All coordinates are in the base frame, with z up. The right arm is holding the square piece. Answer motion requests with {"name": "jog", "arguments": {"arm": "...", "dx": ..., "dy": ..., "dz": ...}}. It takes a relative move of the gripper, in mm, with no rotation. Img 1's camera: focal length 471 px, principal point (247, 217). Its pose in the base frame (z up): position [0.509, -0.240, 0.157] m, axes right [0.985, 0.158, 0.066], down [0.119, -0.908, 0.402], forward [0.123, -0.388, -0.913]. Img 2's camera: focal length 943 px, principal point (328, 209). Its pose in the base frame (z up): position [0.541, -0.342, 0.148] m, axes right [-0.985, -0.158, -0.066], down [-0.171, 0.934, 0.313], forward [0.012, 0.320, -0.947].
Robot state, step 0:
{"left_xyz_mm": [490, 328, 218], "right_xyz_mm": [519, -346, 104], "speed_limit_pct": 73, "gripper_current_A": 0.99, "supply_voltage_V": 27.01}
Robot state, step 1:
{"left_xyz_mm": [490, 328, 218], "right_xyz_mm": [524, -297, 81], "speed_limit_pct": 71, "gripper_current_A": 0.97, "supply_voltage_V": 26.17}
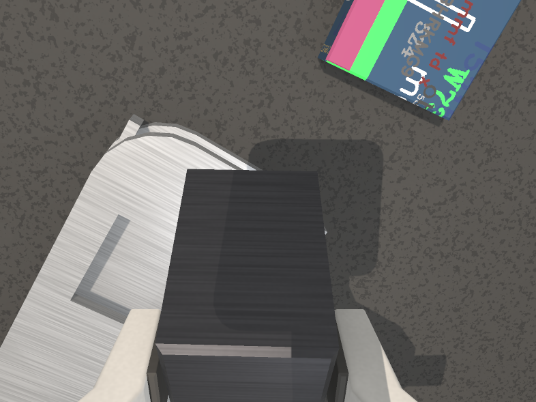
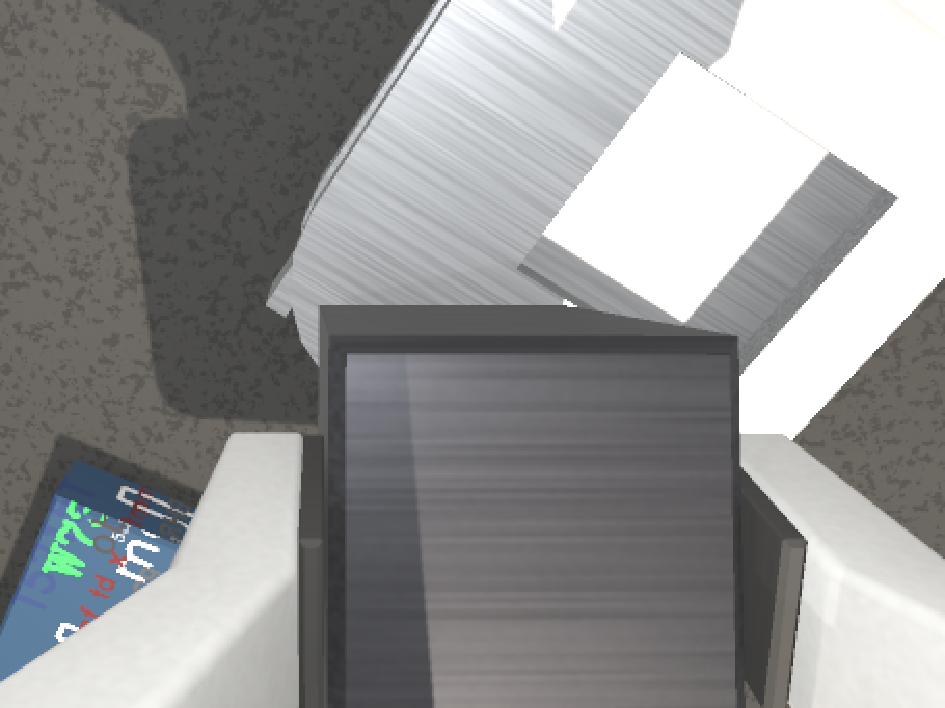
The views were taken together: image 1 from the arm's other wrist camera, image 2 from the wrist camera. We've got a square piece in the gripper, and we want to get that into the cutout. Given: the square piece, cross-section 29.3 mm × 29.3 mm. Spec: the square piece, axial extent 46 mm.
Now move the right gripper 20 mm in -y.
{"name": "jog", "arguments": {"arm": "right", "dx": 0, "dy": -20, "dz": 0}}

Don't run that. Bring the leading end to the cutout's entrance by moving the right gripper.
{"name": "jog", "arguments": {"arm": "right", "dx": -25, "dy": -27, "dz": -6}}
